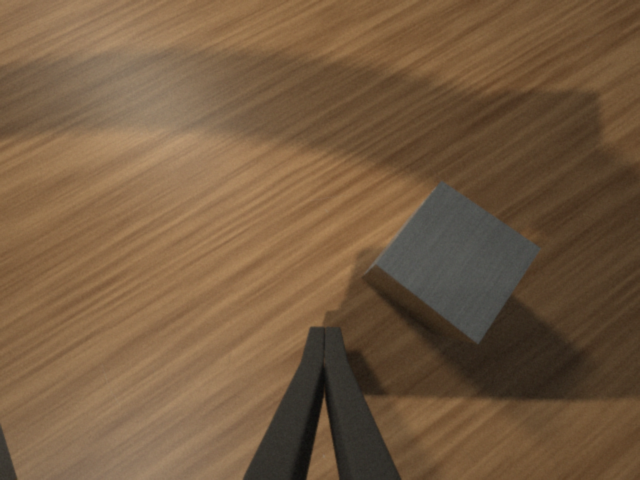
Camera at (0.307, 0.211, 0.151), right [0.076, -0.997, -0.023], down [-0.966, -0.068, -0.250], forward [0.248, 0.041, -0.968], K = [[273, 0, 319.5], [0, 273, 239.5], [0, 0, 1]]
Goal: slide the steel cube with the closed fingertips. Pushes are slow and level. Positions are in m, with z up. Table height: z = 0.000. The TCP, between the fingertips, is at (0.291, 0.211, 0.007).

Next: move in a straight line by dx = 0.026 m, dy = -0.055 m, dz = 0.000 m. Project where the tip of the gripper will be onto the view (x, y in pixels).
(435, 298)

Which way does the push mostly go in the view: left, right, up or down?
right

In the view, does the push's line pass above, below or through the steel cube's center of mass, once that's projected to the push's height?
Below it

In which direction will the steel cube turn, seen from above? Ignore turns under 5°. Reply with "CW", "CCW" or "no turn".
CCW

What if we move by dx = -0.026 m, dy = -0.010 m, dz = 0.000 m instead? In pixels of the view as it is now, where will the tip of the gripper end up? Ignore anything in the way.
(341, 405)

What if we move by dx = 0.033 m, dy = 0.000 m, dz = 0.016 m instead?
(329, 272)

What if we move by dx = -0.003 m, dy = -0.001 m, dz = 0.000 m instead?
(326, 350)

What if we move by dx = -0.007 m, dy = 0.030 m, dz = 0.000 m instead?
(263, 353)
